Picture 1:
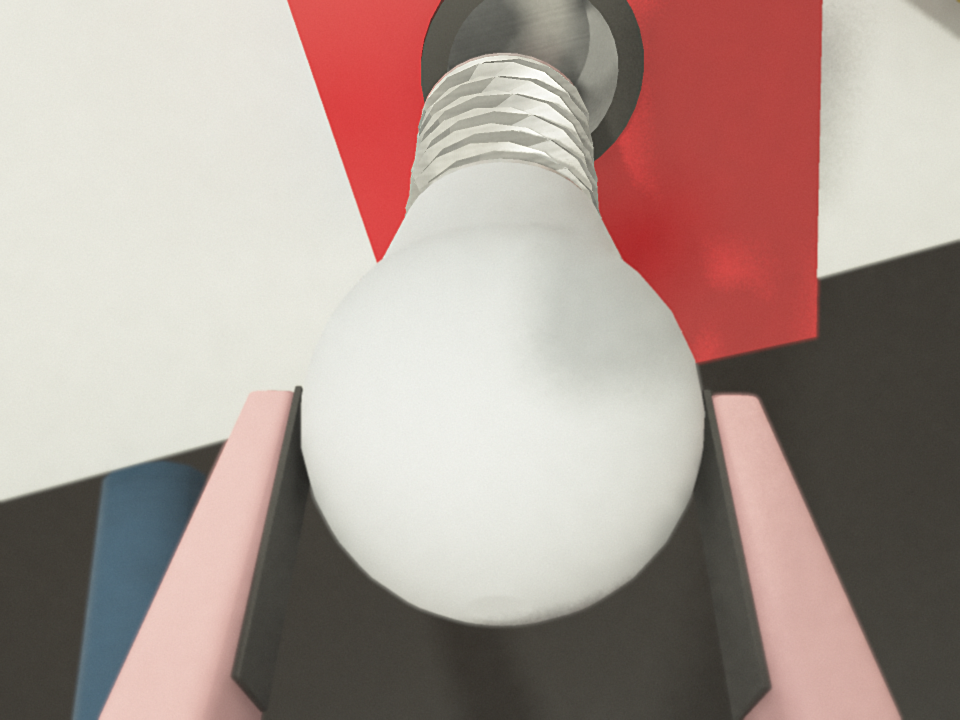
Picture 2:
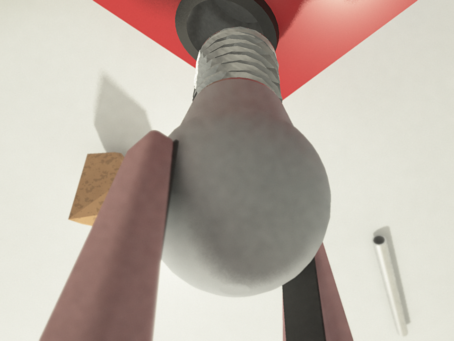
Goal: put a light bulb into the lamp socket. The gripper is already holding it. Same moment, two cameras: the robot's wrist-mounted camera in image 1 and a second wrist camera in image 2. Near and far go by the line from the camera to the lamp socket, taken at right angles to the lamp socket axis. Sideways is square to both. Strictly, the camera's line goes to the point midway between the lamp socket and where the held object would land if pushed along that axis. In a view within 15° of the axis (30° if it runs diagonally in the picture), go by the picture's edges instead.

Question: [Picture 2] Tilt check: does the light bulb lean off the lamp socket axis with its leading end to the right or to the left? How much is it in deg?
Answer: 12° left
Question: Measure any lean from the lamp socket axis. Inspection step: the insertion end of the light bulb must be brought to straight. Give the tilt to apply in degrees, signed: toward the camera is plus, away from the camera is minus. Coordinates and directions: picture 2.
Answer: 14°
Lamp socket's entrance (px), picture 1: (532, 76)
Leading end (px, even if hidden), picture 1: (503, 128)
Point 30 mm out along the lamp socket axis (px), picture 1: (559, 134)
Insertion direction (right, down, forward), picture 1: [-0.05, -0.55, 0.83]
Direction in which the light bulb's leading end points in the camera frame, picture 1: [0.02, -0.77, 0.63]
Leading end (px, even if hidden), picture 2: (237, 62)
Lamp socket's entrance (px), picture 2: (224, 36)
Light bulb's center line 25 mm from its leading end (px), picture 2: (236, 115)
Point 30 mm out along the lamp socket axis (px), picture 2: (195, 102)
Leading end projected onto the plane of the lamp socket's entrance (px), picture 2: (245, 41)
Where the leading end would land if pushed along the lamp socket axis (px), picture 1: (498, 109)
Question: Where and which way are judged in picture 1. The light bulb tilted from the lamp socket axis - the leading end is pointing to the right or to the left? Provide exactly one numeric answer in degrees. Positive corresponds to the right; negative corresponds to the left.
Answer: 10
